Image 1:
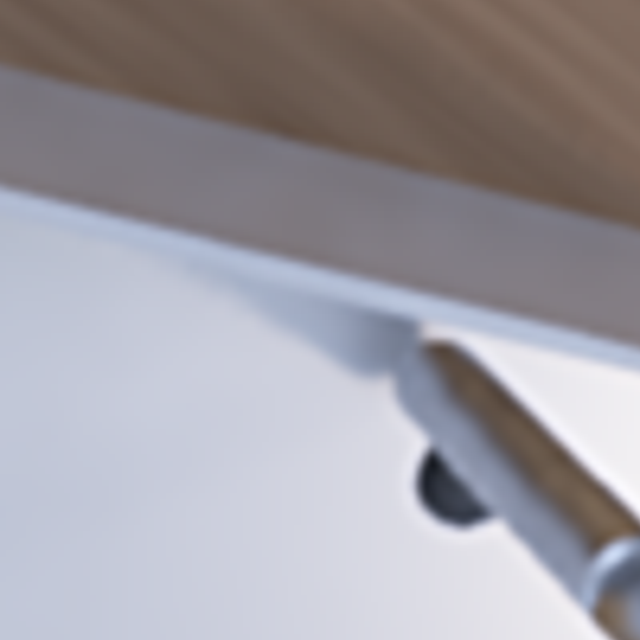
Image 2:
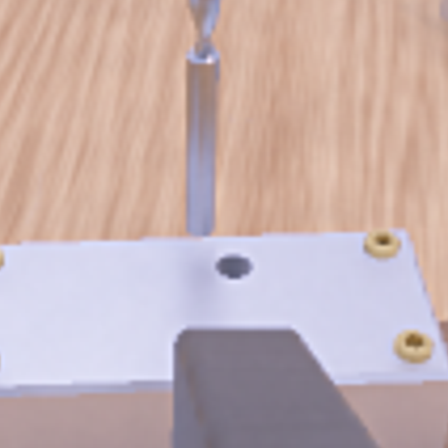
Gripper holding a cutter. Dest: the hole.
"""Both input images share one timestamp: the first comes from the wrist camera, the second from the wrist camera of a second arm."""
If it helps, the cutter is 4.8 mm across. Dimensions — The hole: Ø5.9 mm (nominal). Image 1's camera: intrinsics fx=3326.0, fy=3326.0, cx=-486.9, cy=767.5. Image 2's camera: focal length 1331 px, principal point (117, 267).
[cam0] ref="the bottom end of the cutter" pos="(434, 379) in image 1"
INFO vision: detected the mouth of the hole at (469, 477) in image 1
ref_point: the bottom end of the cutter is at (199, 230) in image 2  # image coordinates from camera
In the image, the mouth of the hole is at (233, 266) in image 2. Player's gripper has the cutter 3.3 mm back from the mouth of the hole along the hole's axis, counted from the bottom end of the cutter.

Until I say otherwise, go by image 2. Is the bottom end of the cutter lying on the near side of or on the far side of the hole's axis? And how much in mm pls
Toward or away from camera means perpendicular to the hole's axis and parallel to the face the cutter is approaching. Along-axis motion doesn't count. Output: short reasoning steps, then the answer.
Image 2: leading end at (199, 230), hole at (233, 266)
Image 1: leading end at (434, 379), hole at (469, 477)
Let g be the gap along the axis, d the offset away from image 2's camera, and s the offset to the right in image 2
s ≈ -5.7 mm
In image 2 it looks 5.5 mm out along the axis: 0.78 g + 0.63 d + 0.01 s = 5.5
In image 1 it looks 2.2 mm across the axis (right is positive): 0.92 d + 0.39 s = 2.2
Solving: g = 3.2 mm, d = 4.8 mm
Final answer: 4.8 mm to the far side

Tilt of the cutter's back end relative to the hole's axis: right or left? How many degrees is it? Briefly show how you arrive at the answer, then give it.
Leading end at (199, 230)
30 mm back along its center line: (202, 68)
If it were straight, that would be at (204, 67)
The difference has a component of 1.6 px left
At about 6.85 px/mm, that's 1.6 / 6.85 = 0.2 mm
Its back end leans asin(0.2 / 30) = 0° that way
Final answer: 0°

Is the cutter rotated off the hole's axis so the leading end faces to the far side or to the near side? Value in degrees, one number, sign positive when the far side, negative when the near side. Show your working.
If it were straight, the cutter would be seen about 53° from end-on
It's seen about 52° from end-on
Its back end leans 53 - 52 = 1° to the near side, so its leading end points to the far side
Final answer: +1

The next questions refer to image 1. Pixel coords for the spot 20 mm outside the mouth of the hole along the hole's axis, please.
(589, 603)

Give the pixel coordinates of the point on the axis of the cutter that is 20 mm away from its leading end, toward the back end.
(550, 500)

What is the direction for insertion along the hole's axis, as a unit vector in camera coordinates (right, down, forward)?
[-0.03, -0.39, 0.92]

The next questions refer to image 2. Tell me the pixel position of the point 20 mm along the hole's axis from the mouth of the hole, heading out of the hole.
(239, 162)

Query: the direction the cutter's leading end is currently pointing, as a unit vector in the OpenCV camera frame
[0.02, 0.77, 0.64]

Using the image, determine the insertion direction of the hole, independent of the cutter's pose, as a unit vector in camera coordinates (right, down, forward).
[0.02, 0.78, 0.63]

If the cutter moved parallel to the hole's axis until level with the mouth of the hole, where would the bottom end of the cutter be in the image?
(199, 246)

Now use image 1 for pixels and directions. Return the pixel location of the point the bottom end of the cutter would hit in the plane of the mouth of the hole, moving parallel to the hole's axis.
(417, 362)

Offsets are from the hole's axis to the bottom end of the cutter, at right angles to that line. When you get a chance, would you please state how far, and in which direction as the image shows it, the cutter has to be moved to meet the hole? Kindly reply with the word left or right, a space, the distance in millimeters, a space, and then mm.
right 3.6 mm

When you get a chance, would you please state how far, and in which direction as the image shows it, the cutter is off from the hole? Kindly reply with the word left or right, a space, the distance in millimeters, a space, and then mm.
left 3.6 mm
